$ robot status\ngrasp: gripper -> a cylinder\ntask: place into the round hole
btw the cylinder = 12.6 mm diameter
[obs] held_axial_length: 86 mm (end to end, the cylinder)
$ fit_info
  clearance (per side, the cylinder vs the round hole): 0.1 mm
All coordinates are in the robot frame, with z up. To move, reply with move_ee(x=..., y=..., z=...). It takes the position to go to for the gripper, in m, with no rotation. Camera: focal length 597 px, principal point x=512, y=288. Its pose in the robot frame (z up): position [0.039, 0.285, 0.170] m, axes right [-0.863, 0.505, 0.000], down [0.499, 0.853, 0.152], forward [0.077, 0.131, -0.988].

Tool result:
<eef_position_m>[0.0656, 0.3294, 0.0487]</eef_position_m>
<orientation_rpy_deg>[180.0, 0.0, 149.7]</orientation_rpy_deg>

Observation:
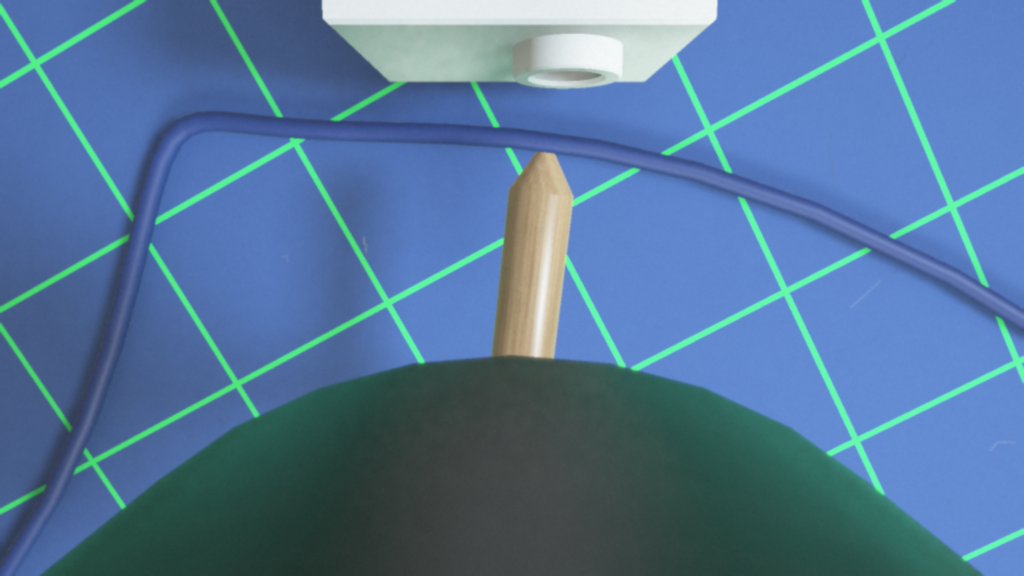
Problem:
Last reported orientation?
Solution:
[180.0, 0.0, 149.7]
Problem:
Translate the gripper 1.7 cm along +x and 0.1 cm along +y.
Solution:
move_ee(x=0.0826, y=0.3304, z=0.0487)
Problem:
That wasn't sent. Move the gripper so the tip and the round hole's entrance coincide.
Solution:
move_ee(x=0.0557, y=0.3198, z=0.0508)
